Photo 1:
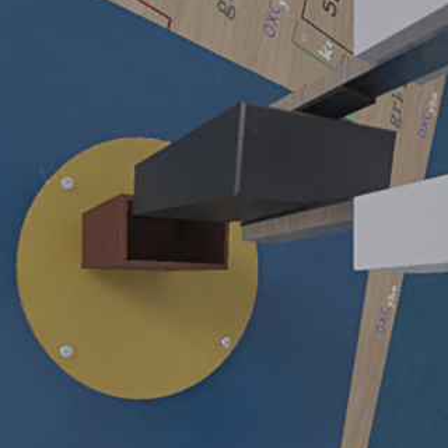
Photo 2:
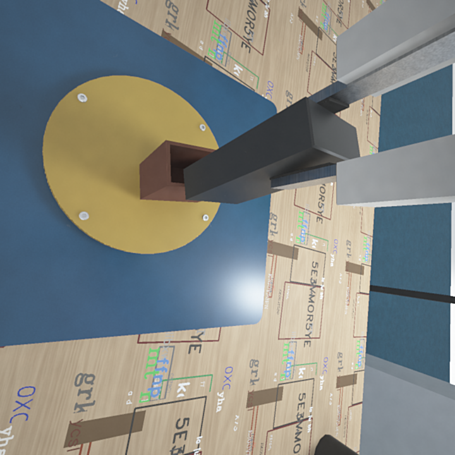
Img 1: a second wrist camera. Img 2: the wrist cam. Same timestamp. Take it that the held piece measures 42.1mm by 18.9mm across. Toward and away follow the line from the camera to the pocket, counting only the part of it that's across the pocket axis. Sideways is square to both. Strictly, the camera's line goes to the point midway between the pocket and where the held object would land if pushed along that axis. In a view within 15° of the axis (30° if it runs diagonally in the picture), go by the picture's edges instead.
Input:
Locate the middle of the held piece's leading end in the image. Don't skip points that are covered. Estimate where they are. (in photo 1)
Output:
x=182, y=195
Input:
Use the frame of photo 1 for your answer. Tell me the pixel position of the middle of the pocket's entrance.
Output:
x=178, y=234
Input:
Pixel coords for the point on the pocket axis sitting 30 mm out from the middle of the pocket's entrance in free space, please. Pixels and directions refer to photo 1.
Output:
x=216, y=226
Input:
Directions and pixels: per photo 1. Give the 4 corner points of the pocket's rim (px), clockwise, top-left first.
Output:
x=127, y=199, x=225, y=210, x=224, y=264, x=126, y=260
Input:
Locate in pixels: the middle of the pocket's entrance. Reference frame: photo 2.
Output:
x=203, y=167
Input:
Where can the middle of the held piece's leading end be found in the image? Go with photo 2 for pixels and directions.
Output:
x=211, y=188
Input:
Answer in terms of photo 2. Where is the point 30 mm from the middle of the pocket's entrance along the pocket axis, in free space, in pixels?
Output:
x=228, y=155
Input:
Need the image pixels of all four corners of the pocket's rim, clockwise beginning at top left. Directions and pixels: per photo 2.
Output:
x=169, y=144, x=231, y=155, x=232, y=188, x=170, y=182
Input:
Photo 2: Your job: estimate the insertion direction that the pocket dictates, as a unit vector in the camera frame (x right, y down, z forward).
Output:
[-0.57, 0.05, 0.82]
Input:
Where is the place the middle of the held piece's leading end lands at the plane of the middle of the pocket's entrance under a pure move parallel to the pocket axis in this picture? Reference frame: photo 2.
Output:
x=206, y=190
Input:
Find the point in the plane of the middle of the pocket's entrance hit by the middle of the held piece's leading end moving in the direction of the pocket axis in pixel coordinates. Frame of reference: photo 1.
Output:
x=175, y=197
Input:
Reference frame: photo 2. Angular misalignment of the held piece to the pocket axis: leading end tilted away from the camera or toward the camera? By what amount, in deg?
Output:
toward, 8°
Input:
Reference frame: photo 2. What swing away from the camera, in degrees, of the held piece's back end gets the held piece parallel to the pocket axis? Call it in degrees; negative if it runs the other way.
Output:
-8
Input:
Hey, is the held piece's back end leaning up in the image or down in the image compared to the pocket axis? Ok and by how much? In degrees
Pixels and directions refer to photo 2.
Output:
up, 2°
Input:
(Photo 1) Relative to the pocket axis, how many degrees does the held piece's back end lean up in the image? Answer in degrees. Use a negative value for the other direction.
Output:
-3
